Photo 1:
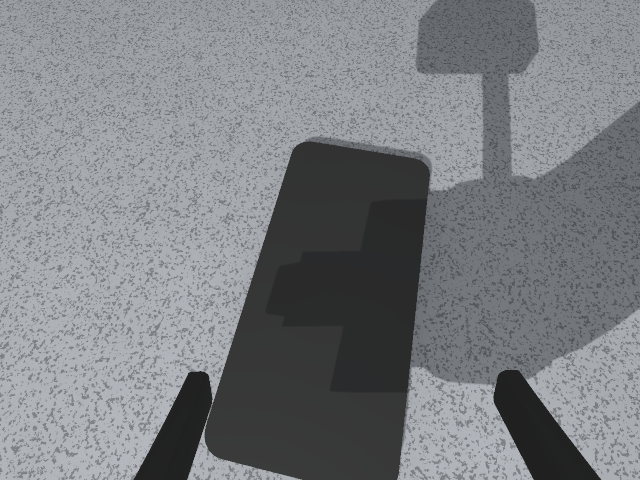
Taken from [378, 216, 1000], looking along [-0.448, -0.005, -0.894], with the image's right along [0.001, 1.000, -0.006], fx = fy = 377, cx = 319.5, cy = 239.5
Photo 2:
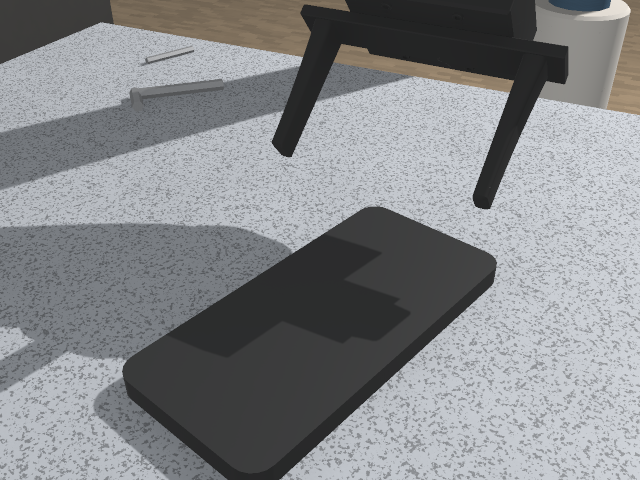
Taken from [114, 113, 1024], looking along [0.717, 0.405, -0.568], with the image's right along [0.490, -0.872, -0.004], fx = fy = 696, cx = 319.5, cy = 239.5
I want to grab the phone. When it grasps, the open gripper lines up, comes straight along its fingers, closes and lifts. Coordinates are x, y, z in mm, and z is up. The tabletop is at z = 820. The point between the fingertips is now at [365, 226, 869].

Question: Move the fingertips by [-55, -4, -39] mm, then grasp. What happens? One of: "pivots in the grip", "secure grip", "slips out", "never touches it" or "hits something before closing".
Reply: secure grip
